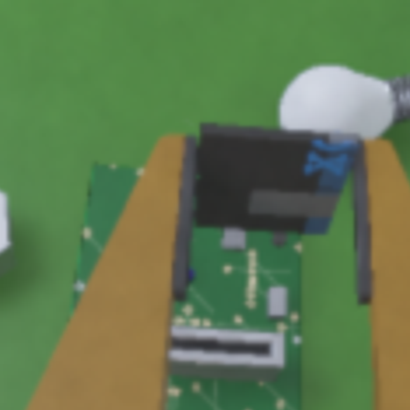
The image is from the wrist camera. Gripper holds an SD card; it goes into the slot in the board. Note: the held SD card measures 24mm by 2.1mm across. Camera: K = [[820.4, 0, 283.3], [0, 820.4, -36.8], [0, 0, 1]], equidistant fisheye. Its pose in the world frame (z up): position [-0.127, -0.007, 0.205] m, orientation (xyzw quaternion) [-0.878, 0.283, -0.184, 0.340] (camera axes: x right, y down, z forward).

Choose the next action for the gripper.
Move the SD card 2.9 mm left and 6.7 mm toward the camera. Then slide it straight in.

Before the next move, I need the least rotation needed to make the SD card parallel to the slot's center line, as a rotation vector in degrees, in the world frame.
[1, 1, 0]

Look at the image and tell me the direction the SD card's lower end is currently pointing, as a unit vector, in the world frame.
[0.02, -0.01, -1.00]

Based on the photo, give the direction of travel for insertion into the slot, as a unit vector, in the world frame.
[0.00, 0.00, -1.00]

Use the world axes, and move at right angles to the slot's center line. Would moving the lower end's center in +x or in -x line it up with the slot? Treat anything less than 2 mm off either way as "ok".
-x
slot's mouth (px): (219, 345)
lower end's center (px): (260, 227)

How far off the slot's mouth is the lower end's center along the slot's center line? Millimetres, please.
Hard to tell at this size: about 36 to 57 mm. A closer look would settle it.
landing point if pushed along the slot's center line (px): (236, 323)
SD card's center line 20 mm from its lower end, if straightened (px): (274, 172)
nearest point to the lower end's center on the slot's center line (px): (237, 255)
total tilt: 1°
